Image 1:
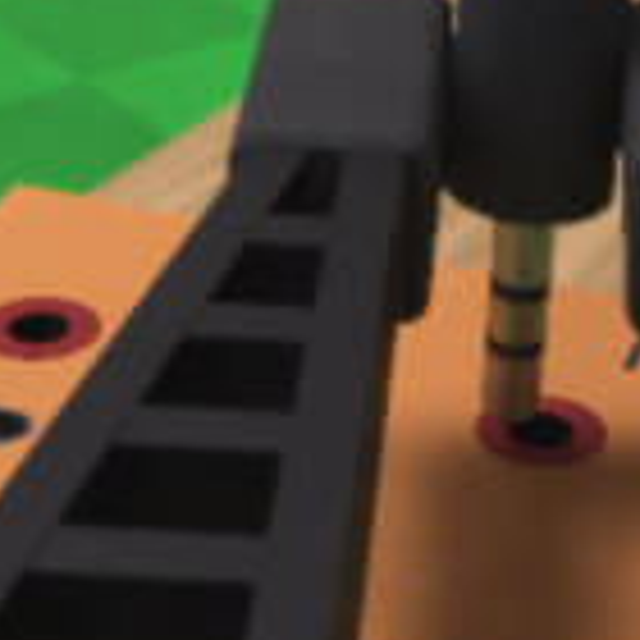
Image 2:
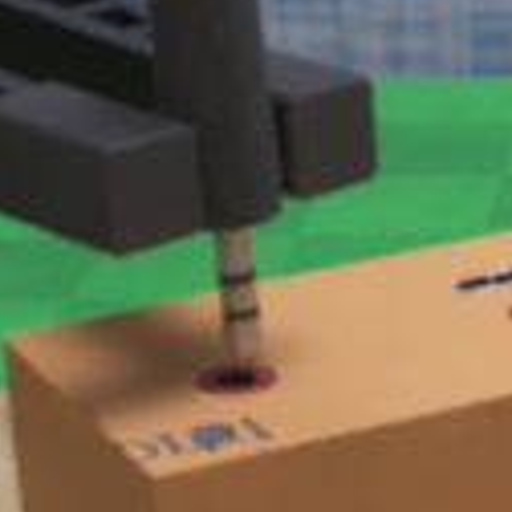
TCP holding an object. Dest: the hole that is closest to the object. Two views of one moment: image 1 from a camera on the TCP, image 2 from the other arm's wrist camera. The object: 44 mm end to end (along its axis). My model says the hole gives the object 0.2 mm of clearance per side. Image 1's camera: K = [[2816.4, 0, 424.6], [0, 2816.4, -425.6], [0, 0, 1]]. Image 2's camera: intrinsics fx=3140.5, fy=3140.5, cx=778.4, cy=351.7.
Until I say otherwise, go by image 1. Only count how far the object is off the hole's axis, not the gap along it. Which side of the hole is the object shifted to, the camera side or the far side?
The camera side, 0.8 mm.
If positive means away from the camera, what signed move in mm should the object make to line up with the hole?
+0.8 mm
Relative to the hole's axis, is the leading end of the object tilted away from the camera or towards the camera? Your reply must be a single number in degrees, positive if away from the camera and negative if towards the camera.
0
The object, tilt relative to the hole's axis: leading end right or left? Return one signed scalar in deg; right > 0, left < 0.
-2
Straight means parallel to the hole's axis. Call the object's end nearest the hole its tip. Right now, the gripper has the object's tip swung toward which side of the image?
Left
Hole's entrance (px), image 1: [540, 430]
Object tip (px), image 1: [509, 411]
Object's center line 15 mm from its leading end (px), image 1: [529, 169]
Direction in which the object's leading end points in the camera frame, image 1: [-0.07, 0.97, 0.25]
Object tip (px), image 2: [246, 357]
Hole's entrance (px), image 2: [237, 380]
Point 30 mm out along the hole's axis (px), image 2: [210, 61]
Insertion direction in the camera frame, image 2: [0.02, 0.93, 0.36]
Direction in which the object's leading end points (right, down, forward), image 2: [0.05, 0.92, 0.39]
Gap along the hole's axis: 1.5 mm
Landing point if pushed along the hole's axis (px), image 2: [248, 372]
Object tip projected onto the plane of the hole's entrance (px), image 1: [508, 435]
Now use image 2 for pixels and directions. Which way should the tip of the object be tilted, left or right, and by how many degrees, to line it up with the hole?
Left, 2 degrees
